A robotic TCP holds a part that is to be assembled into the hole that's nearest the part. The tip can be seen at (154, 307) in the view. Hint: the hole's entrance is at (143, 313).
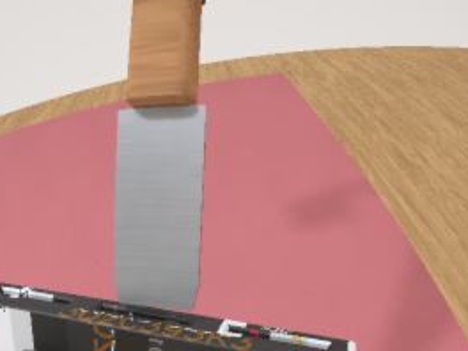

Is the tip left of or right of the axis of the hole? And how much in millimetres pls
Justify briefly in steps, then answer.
Tip at (154, 307), hole at (143, 313)
Gap along the axis ≈ 2.9 mm
Pushed straight in, it lands at (154, 315)
Its miss has a component of 10.8 px right
Scale that way ≈ 3.25 px/mm
Offset = 10.8 / 3.25 = 3.3 mm
Final answer: 3.3 mm right

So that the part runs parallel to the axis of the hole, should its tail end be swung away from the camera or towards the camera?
towards

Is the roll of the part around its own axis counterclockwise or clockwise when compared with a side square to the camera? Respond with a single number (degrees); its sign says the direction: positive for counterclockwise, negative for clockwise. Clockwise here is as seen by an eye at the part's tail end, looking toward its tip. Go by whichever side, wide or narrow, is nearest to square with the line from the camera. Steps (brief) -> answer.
Across its tip, its midline runs from (120, 303) to (191, 311)
Square to the camera, that would run from (116, 306) to (193, 307)
So it's rolled about 23° clockwise
Final answer: -23

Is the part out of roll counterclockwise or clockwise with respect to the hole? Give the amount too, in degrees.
3° clockwise

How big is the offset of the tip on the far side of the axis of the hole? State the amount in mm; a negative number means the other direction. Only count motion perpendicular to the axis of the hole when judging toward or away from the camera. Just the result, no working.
-1.5
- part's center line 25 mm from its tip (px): (156, 224)
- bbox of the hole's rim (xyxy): [97, 304, 191, 324]
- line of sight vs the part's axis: 77°
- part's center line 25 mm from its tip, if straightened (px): (156, 226)
